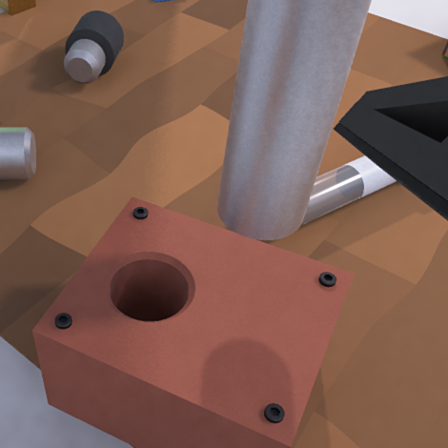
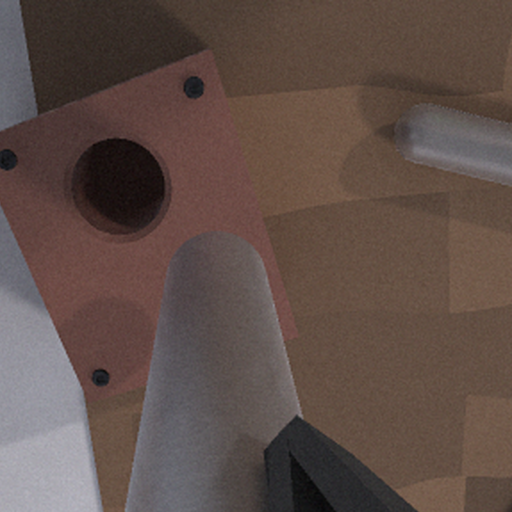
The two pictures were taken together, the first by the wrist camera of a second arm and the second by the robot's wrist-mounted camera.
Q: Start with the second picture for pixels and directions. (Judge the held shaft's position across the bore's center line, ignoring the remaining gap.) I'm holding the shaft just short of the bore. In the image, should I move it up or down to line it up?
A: up
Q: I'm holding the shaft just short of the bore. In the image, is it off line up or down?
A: down
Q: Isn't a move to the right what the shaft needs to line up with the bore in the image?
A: No
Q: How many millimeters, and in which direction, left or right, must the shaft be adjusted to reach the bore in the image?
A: 21 mm, left
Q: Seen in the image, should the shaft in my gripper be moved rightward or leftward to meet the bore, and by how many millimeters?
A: Leftward, 21 mm
